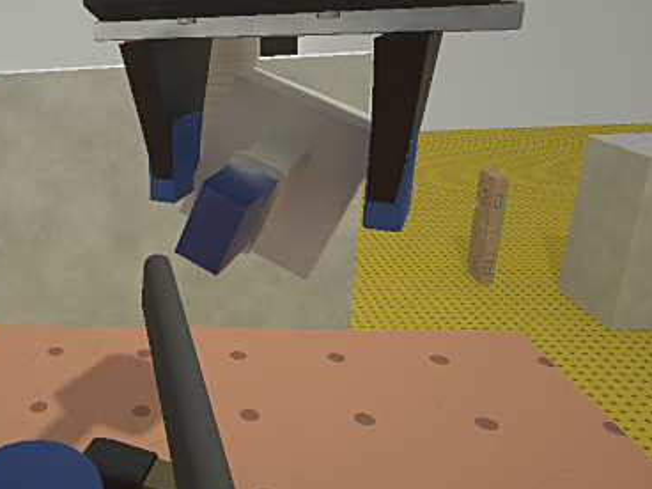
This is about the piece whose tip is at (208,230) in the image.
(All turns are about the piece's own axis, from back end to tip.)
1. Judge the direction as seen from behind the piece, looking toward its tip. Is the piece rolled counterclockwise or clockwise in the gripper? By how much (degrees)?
22 degrees counterclockwise
